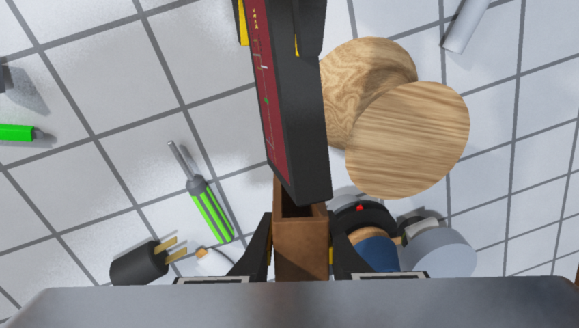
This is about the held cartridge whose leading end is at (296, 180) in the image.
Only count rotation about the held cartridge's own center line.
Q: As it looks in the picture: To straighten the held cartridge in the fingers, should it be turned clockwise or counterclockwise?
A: Counterclockwise
